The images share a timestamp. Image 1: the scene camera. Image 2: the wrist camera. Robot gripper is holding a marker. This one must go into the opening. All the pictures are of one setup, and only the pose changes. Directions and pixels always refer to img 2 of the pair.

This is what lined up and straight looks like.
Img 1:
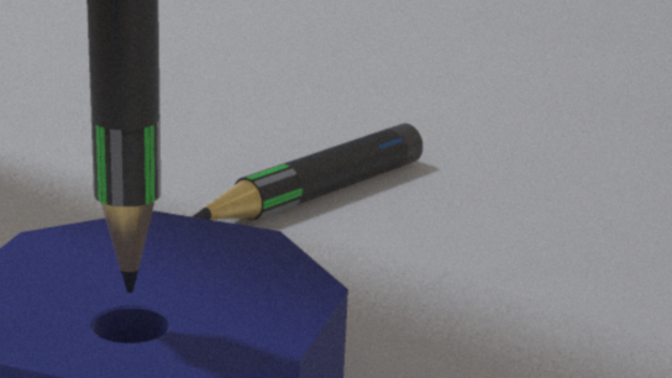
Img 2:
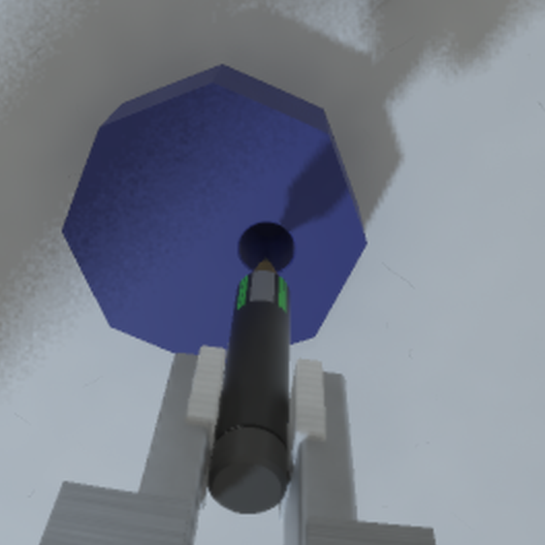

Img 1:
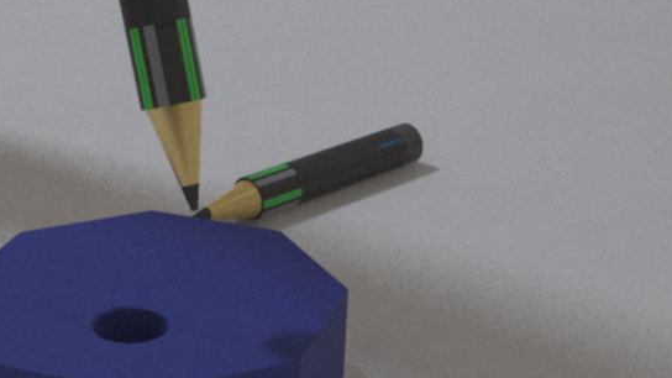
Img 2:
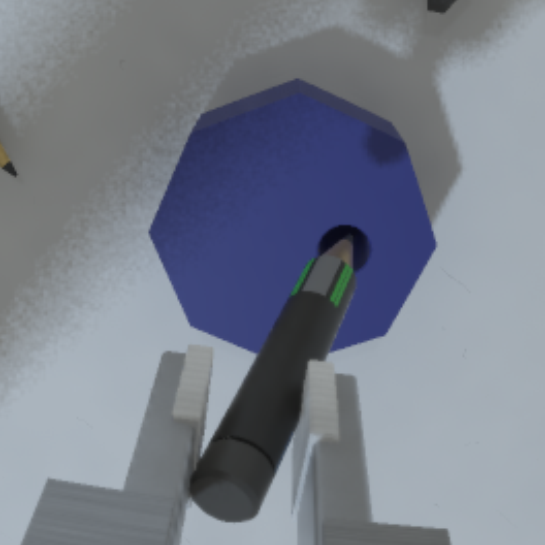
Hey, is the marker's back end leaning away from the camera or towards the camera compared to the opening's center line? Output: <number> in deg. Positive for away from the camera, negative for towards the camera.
+6.3
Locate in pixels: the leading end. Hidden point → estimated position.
(349, 236)

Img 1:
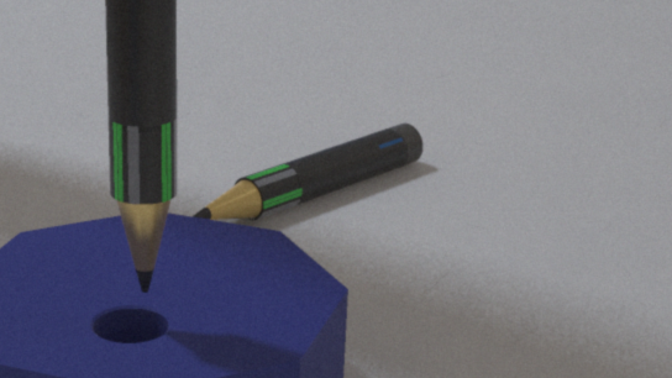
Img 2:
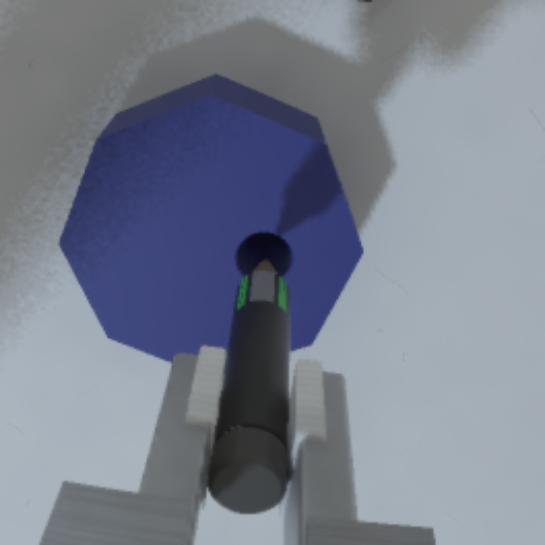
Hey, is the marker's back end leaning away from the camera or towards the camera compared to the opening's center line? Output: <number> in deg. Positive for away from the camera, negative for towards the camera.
-0.3
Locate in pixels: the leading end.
(265, 259)

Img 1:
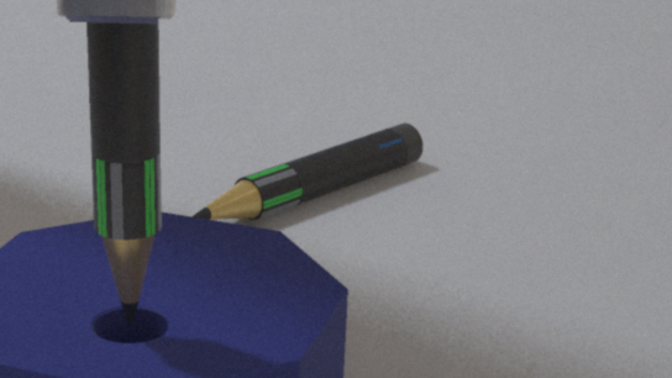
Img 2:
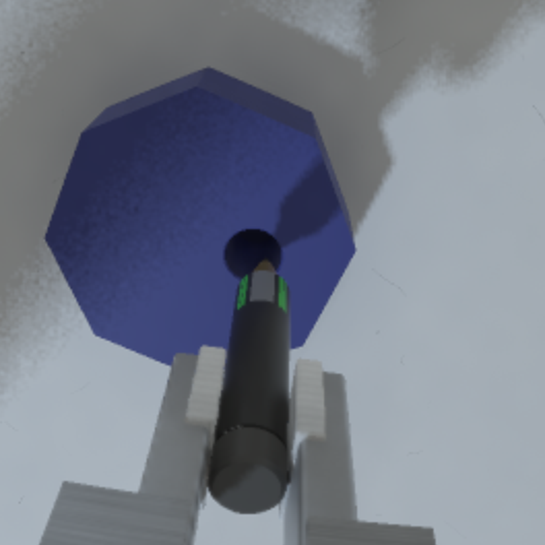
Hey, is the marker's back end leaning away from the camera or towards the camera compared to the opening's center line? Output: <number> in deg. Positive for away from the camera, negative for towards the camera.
0.0
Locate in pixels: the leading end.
(265, 259)
